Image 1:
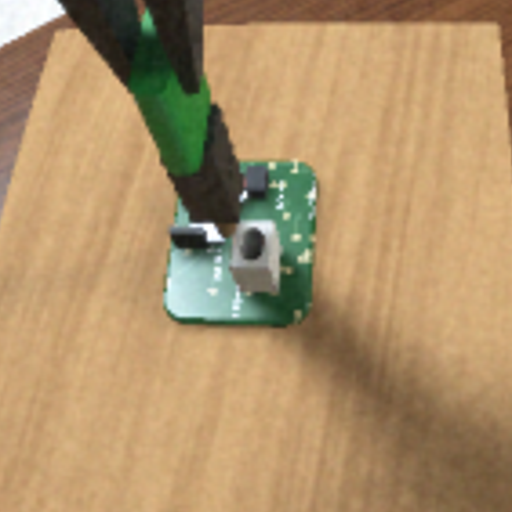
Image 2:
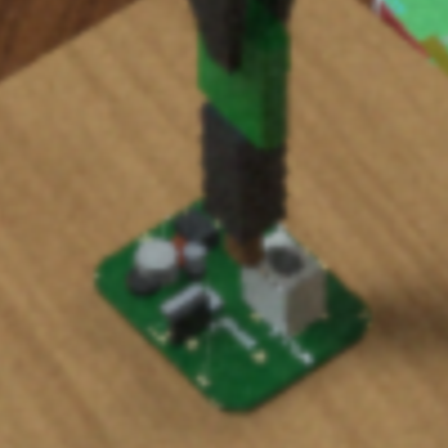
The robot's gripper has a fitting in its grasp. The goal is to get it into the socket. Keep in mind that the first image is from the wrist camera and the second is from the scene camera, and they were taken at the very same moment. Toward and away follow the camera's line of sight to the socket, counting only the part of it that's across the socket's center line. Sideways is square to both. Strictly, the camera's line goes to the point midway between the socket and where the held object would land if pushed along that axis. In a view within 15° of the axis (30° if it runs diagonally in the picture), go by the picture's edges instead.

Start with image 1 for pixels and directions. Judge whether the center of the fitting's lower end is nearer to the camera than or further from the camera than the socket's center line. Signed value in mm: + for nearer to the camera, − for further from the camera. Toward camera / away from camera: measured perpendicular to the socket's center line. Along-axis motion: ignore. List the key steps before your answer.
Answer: Image 1: lower end at (227, 223), socket at (251, 244)
Image 2: lower end at (245, 253), socket at (282, 260)
Let g be the gap along the axis, d the offset away from image 1's camera, and s the offset to the right in image 1
s ≈ -3.7 mm
In image 1 it looks 6.3 mm out along the axis: 0.48 g + 0.88 d + 0.02 s = 6.3
In image 2 it looks -6.9 mm across the axis (right is positive): -0.87 d + 0.5 s = -6.9
Solving: g = 2.6 mm, d = 5.8 mm
So: -5.8

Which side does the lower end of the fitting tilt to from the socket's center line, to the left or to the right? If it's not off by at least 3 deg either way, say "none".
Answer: none

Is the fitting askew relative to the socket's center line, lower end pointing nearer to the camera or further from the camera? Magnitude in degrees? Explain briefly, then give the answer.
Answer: If it were straight, the fitting would be seen about 31° from end-on
It's seen about 28° from end-on
Its back end leans 31 - 28 = 3° nearer to the camera, so its lower end points further from the camera
So: Further, 3 deg

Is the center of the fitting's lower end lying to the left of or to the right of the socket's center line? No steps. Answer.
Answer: Left

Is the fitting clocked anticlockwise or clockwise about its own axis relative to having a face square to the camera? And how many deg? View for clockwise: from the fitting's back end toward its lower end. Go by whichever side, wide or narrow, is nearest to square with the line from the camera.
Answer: Hard to tell from this view: somewhere between 33 deg clockwise and 4 deg clockwise. A closer look or another angle would help.
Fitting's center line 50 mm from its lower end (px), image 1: (177, 100)
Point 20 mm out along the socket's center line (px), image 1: (237, 200)
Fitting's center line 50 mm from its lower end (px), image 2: (243, 74)
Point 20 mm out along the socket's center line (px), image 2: (280, 188)
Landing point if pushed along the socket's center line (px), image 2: (245, 263)
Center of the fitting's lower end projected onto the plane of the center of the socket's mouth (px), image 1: (229, 228)
